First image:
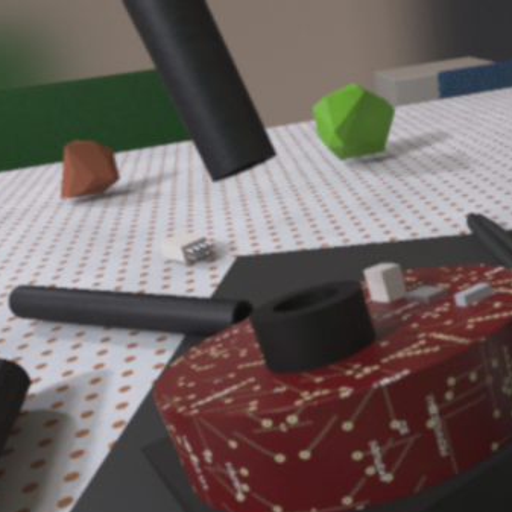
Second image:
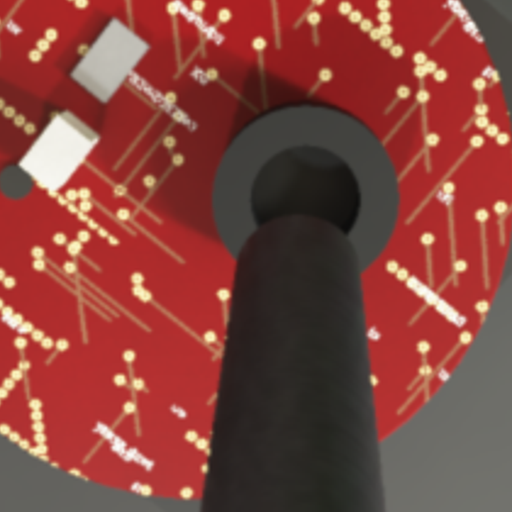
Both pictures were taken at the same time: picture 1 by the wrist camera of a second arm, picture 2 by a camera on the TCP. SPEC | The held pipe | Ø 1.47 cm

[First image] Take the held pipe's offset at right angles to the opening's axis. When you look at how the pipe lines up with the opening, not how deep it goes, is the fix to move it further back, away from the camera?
No

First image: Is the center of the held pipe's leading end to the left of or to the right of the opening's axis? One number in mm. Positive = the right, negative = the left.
-3.4

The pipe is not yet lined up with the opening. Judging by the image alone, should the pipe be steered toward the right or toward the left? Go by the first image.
Toward the right

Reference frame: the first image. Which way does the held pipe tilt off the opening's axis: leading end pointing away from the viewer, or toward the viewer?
Toward
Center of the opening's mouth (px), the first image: (305, 299)
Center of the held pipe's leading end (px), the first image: (245, 168)
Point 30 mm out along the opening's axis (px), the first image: (260, 163)
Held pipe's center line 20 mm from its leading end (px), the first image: (199, 72)
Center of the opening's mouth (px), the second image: (305, 200)
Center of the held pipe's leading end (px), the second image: (297, 274)
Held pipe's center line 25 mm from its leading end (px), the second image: (295, 361)
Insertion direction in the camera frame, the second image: [0.07, -0.21, 0.98]
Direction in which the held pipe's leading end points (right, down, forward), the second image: [0.07, -0.36, 0.93]
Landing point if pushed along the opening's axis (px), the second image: (297, 232)
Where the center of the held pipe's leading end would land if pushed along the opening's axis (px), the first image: (289, 301)

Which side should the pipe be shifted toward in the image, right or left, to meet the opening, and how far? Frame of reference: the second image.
Right, 1.0 mm

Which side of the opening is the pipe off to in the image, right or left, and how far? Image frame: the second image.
Left, 1.0 mm

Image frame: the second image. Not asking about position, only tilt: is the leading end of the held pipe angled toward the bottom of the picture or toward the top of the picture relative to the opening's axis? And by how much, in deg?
Up, 9°

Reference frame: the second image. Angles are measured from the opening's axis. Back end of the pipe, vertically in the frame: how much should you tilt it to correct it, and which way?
9°, up
